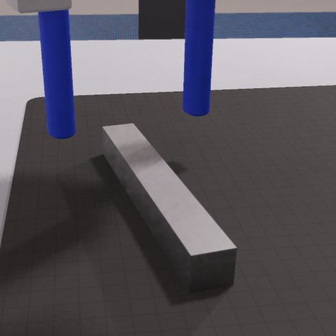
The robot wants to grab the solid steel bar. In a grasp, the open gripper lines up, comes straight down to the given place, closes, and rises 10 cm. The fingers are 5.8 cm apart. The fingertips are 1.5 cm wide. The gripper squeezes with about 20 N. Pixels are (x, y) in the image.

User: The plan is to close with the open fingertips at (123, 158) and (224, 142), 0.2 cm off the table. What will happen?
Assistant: A finger hits the solid steel bar on the way in.
